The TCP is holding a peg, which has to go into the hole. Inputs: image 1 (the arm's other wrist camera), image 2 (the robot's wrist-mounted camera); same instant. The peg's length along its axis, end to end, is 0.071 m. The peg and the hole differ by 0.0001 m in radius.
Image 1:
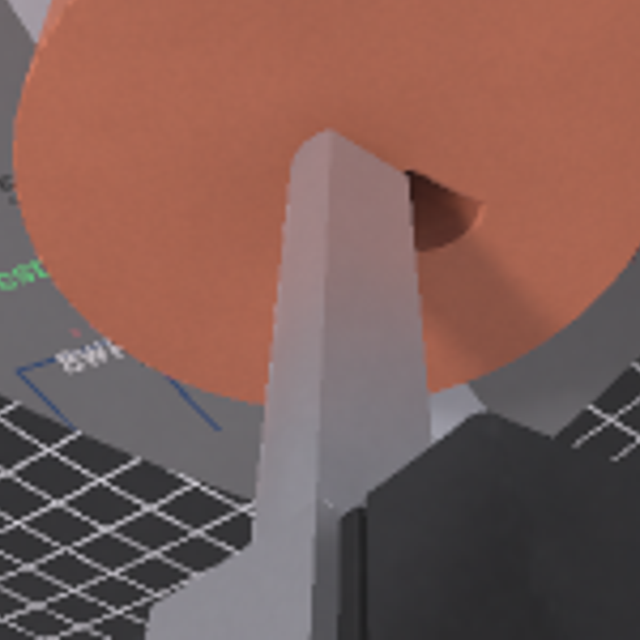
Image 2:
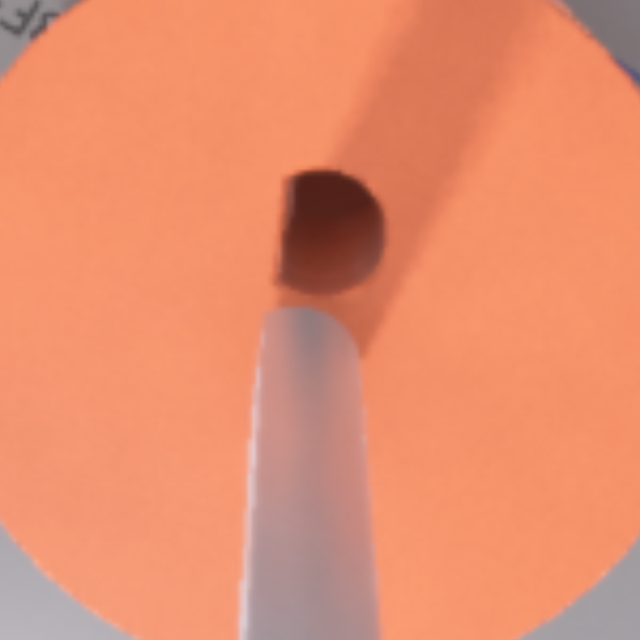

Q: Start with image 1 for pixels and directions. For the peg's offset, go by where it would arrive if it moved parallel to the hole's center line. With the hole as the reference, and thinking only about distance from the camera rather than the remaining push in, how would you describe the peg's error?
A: Closer to the camera than the target
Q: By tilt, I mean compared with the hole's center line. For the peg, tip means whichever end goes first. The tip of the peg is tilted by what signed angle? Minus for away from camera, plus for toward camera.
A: -3°
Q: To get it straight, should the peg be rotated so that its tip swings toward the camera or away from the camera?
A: Toward the camera
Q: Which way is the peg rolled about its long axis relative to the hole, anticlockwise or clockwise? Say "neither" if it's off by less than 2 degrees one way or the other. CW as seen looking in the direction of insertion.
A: neither
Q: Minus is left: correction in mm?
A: 6.2 mm
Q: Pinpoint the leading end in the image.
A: (349, 174)
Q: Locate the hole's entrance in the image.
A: (427, 212)
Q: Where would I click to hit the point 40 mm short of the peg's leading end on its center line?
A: (347, 487)
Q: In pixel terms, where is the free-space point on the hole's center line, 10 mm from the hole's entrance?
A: (449, 270)
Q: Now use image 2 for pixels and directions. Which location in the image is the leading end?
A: (294, 365)
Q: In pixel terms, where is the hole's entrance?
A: (320, 234)
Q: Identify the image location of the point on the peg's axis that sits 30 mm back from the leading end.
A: (293, 598)
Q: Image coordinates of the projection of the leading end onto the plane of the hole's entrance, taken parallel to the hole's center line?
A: (296, 355)
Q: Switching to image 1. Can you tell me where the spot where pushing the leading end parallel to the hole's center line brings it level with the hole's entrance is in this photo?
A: (346, 162)
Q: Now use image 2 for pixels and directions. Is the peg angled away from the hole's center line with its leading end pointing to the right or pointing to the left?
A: left
